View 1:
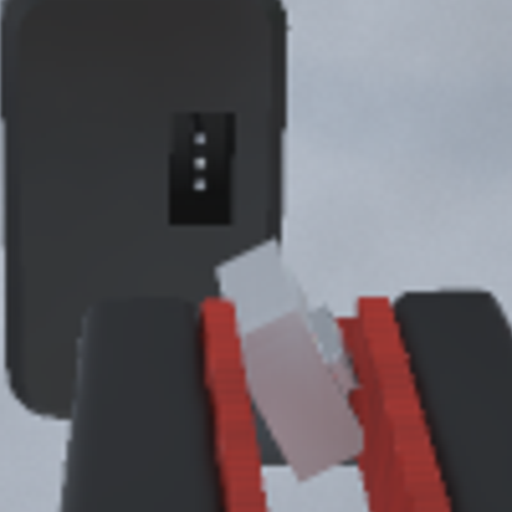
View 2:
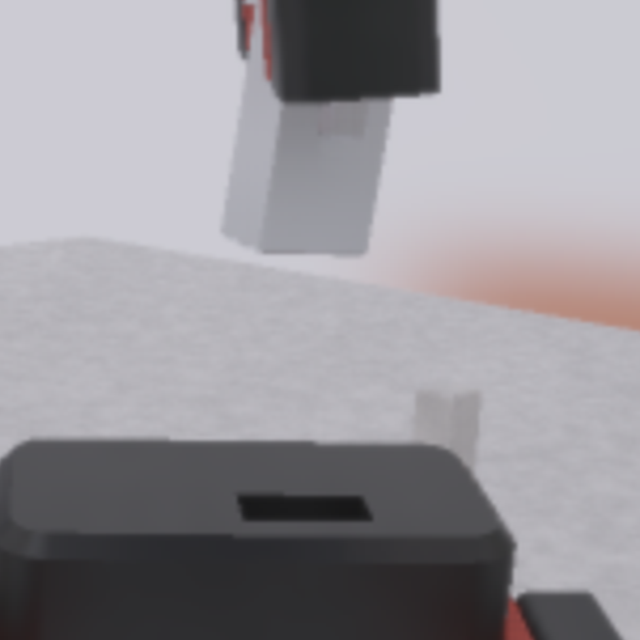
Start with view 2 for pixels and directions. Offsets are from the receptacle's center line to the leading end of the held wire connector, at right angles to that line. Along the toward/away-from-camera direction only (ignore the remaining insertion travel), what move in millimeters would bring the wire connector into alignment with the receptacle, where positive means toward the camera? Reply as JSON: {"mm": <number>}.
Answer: {"mm": -3.9}
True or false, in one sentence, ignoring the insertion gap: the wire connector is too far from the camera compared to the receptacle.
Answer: False, it is not too far from the camera.
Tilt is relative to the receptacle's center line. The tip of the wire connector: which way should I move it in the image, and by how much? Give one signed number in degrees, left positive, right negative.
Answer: -6.2°
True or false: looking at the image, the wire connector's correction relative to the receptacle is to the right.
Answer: True
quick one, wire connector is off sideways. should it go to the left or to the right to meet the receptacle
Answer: to the right
